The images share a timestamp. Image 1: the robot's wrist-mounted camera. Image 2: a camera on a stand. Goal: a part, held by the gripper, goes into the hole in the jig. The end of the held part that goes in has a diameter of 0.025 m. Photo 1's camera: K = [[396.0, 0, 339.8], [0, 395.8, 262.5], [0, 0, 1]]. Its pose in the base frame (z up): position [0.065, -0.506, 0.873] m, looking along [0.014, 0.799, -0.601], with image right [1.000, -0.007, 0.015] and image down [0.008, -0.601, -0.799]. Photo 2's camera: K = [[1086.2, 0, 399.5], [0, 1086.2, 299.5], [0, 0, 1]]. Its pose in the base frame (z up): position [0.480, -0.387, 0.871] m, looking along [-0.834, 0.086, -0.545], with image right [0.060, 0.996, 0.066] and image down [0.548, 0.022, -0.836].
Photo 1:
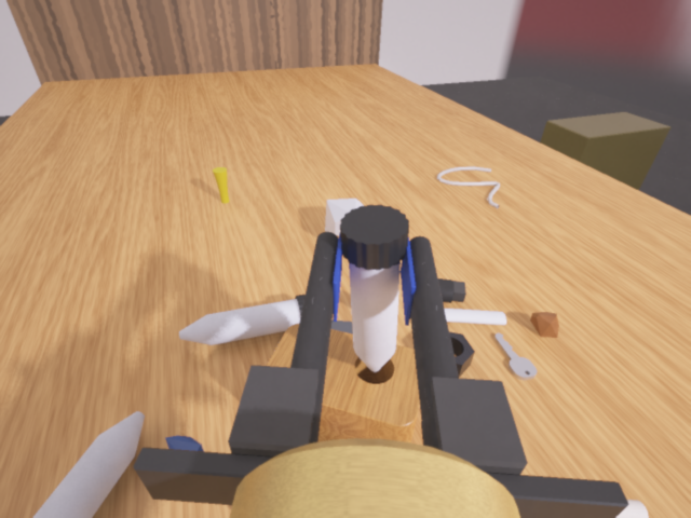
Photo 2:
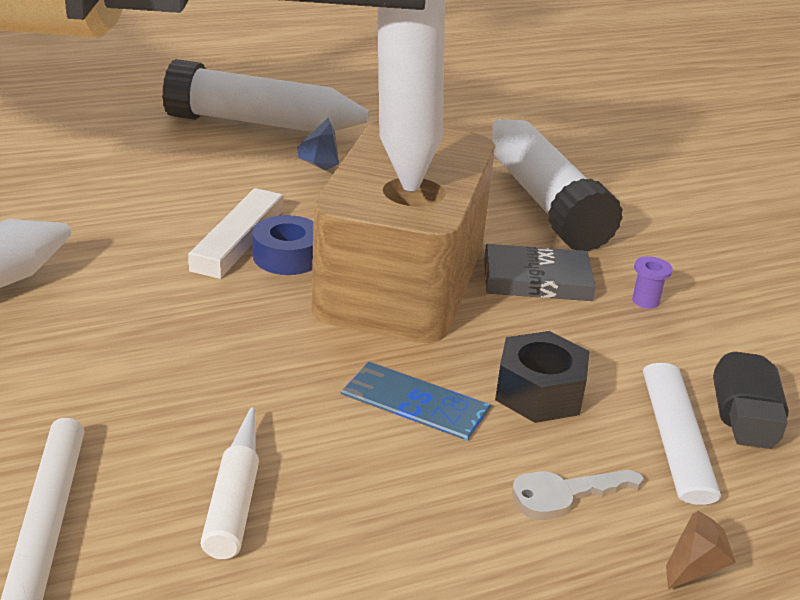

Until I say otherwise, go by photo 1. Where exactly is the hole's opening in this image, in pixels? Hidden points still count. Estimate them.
(374, 367)

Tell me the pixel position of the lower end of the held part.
(374, 367)

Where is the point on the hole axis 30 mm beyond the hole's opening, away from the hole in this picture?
(377, 334)

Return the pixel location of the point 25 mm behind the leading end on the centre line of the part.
(374, 342)

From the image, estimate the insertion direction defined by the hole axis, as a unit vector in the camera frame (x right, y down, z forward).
[-0.01, 0.80, 0.60]

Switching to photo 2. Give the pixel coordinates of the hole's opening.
(414, 191)

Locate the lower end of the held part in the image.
(411, 187)

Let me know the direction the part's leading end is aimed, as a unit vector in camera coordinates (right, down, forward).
[0.00, 0.87, 0.49]

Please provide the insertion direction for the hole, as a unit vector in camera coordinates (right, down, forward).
[-0.07, 0.84, 0.54]

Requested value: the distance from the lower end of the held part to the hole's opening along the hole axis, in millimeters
1.6

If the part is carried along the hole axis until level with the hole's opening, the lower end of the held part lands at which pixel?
(410, 191)

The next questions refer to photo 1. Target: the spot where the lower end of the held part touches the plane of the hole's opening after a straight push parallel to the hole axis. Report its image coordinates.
(374, 369)

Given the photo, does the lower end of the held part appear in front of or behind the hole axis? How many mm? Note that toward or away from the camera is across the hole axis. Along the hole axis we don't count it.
1.3 mm in front

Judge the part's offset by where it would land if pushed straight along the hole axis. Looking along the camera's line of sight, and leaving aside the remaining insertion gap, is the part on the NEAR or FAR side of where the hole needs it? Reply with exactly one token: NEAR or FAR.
NEAR

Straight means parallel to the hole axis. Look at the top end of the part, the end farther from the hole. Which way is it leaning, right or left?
Left

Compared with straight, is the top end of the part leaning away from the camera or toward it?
Toward

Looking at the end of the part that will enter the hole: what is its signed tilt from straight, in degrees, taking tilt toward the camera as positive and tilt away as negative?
-4°
